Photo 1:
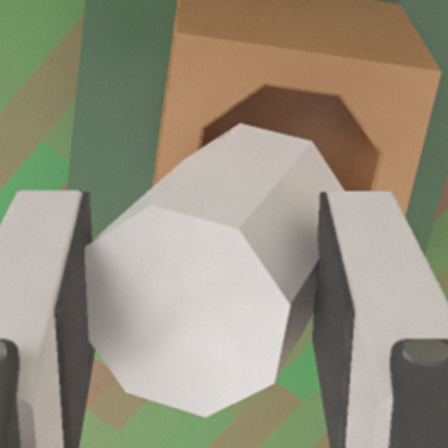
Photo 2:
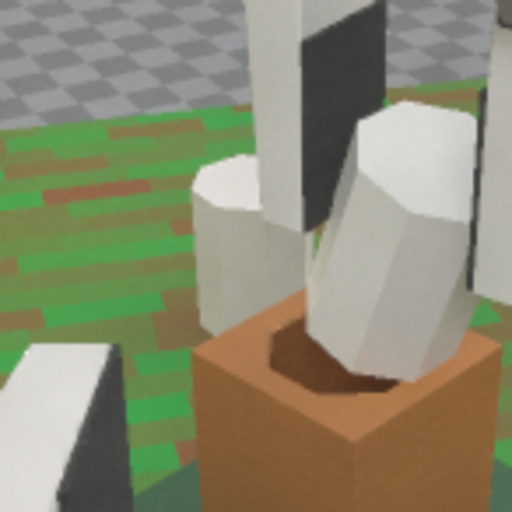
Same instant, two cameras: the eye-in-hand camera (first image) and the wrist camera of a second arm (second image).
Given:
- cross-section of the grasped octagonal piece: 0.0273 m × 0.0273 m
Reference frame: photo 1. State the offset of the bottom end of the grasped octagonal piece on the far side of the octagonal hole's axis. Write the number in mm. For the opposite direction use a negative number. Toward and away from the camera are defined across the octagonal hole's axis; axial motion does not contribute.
3.9
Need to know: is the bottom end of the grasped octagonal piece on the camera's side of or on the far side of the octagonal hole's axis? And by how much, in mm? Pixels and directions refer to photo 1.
3.9 mm to the far side
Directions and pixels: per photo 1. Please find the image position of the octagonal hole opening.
[285, 176]
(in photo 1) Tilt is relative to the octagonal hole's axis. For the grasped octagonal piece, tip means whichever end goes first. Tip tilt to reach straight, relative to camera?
6° toward the camera.
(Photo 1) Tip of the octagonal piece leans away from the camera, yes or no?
Yes
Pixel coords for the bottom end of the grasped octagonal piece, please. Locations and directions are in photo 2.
[380, 320]
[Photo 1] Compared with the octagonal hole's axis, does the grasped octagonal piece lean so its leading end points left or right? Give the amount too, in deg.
18° right
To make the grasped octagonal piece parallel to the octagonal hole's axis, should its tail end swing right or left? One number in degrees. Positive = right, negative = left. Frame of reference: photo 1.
18
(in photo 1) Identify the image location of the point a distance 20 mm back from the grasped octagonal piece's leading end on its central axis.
[221, 263]
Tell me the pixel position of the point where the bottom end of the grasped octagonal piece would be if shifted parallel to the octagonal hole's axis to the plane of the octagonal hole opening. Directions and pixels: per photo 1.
[259, 202]
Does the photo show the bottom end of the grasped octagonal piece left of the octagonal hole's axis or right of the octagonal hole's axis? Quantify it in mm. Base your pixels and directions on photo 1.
4.7 mm left
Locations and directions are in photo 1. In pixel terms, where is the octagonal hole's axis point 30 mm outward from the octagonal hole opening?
[300, 260]
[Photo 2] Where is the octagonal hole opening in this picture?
[347, 347]
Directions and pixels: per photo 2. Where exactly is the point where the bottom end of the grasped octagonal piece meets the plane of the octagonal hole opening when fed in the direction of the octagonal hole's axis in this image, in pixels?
[380, 343]
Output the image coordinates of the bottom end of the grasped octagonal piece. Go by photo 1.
[260, 215]
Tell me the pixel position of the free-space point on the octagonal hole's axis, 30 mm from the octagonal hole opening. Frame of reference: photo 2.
[348, 198]
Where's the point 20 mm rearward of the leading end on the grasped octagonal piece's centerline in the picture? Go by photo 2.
[410, 240]
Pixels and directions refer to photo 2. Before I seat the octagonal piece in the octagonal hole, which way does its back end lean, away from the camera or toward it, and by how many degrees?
Toward the camera, by 13 degrees.
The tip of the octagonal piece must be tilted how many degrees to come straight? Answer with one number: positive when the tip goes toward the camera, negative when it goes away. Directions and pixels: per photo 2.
+13°
